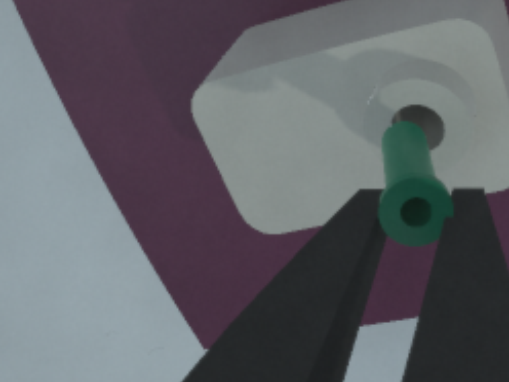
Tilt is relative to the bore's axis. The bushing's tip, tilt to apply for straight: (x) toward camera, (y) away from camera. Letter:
x
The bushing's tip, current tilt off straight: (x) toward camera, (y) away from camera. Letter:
y
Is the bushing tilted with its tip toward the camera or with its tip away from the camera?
It's tilted 14° with its tip away from the camera.
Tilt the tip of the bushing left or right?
Right
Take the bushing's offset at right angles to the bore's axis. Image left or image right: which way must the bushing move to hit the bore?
Image right
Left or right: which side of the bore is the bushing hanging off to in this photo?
left
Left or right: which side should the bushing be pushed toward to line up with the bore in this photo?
right
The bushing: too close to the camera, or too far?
Too far
